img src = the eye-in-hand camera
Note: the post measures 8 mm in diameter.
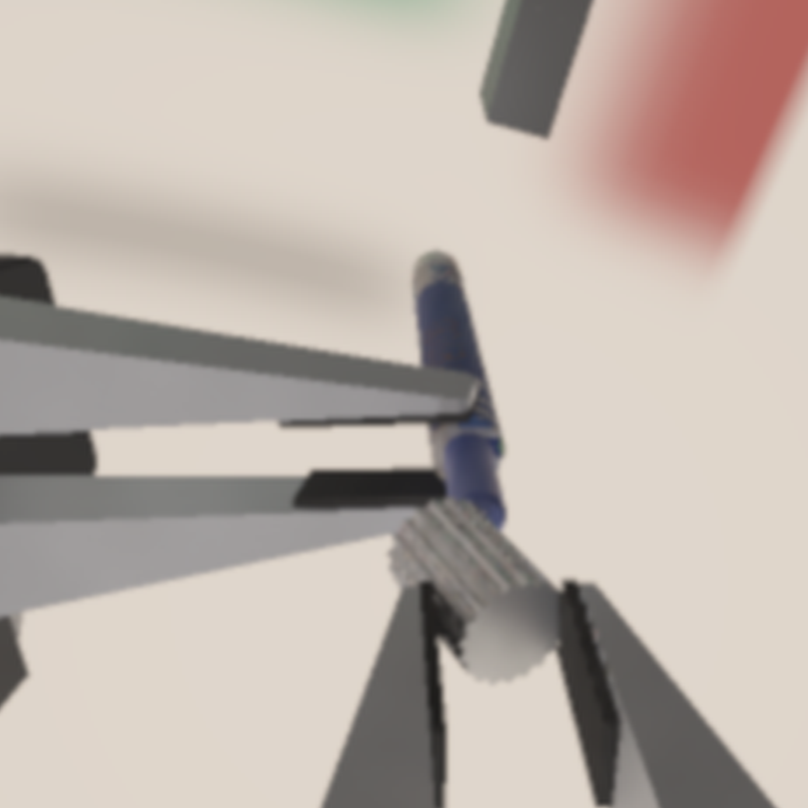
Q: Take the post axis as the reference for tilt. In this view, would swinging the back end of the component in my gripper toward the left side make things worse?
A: No
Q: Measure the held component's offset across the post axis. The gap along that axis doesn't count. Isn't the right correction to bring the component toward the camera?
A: Yes
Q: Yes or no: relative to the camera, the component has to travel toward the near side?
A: Yes
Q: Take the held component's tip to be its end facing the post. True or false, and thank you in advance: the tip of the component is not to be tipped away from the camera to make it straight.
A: False
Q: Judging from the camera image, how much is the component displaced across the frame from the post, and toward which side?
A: 6.4 mm toward the left
